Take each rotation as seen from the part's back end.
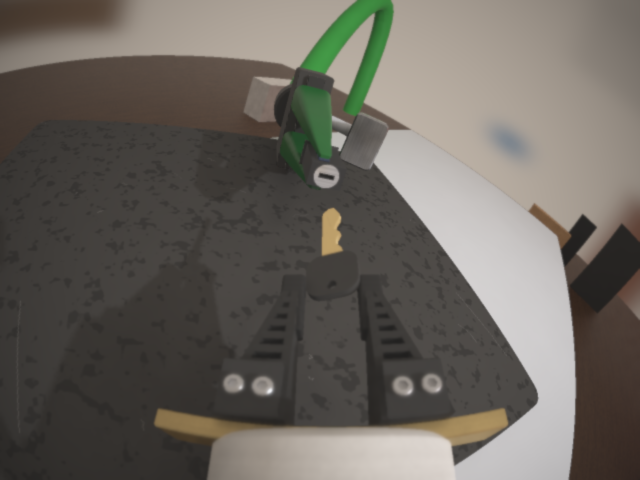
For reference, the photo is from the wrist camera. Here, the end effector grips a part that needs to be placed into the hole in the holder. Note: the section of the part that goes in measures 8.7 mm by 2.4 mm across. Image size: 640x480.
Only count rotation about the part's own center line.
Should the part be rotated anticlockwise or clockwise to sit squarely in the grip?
clockwise
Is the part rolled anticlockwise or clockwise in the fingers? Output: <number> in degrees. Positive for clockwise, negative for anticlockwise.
-18.1
